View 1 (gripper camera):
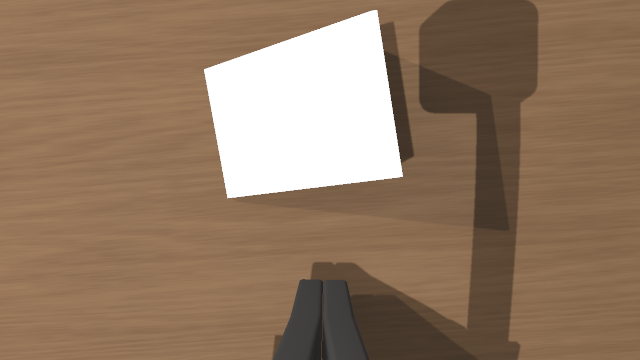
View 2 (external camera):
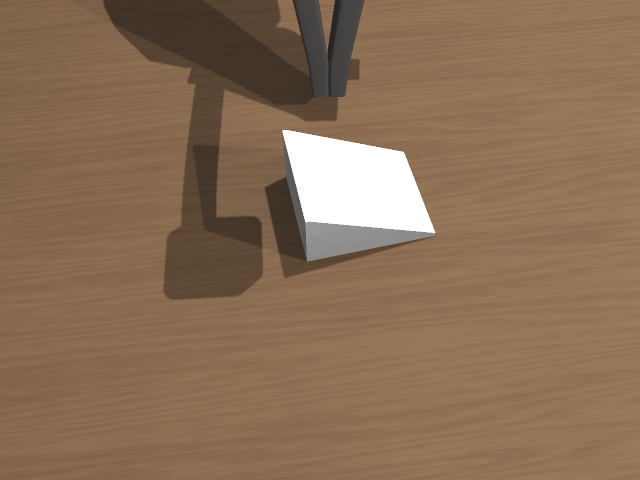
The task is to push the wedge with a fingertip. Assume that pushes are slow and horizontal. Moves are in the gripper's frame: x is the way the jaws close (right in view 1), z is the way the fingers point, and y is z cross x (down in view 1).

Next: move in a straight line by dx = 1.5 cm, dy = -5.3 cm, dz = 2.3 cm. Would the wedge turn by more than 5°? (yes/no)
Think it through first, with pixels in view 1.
The push goes from [322, 302] to [363, 161].
In view 1, it goes mostly up.
The center of mass is at [318, 114].
The push's line passes right of the center of mass.
Pushing up, right of the center of mass, turns it counterclockwise.
Answer: yes

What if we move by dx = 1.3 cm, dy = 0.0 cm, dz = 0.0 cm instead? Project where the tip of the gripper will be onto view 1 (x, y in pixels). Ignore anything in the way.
[353, 302]
